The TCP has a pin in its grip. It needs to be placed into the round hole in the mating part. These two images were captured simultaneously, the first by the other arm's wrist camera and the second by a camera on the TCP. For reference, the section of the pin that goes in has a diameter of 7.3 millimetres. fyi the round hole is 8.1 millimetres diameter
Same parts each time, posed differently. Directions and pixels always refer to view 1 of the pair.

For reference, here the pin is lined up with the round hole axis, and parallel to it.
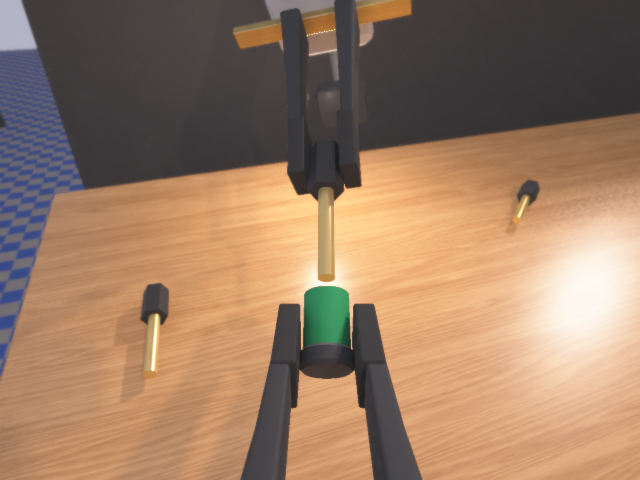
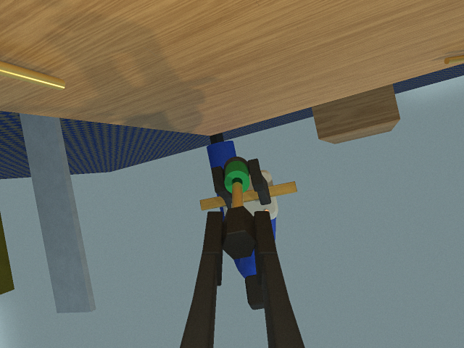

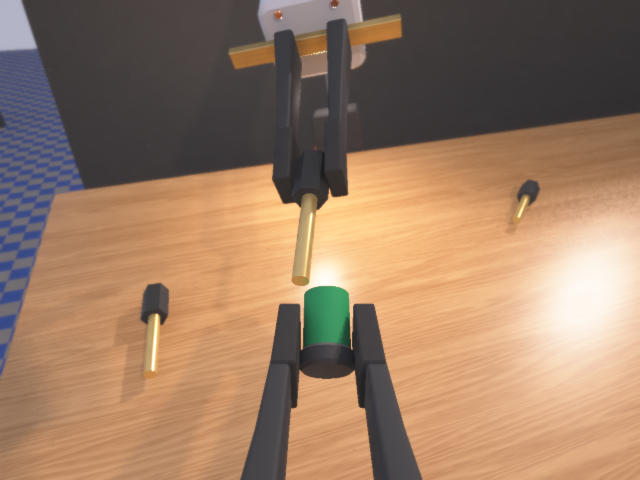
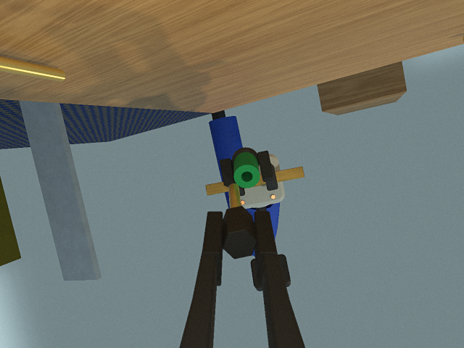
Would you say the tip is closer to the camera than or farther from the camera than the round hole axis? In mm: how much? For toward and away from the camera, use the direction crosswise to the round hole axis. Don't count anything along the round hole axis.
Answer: 5 mm closer
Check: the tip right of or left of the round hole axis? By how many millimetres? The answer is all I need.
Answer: 11 mm left
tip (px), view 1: (300,281)
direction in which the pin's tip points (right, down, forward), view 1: [-0.07, 0.77, -0.64]

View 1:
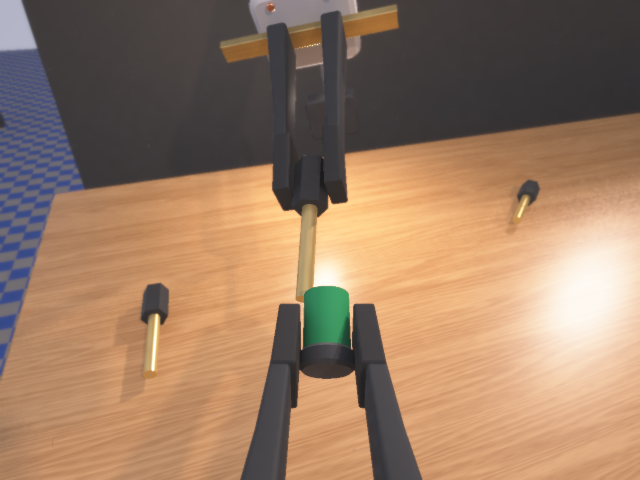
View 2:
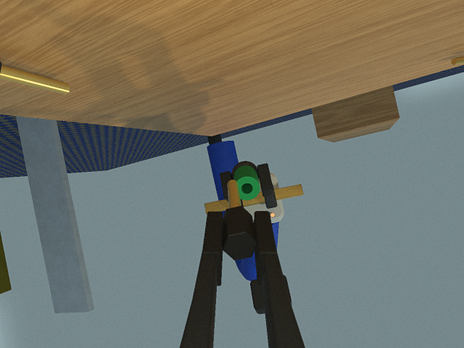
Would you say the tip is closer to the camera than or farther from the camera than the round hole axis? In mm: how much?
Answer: 6 mm farther
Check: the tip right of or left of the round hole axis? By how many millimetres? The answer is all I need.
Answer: 9 mm left
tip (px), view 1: (304,299)
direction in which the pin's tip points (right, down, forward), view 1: [-0.04, 0.85, -0.52]

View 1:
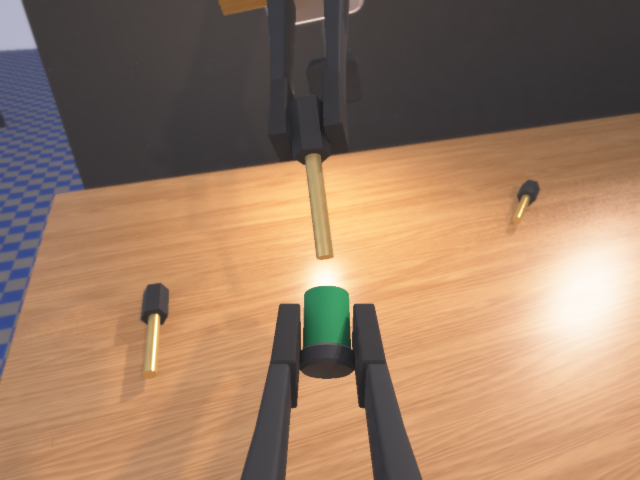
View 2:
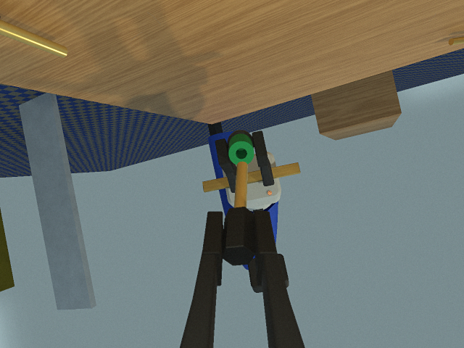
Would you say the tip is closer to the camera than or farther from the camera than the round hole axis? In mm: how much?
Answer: 4 mm closer
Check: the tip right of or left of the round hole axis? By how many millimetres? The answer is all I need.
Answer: 0 mm
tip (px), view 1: (325,257)
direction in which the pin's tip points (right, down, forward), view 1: [0.12, 0.95, -0.28]
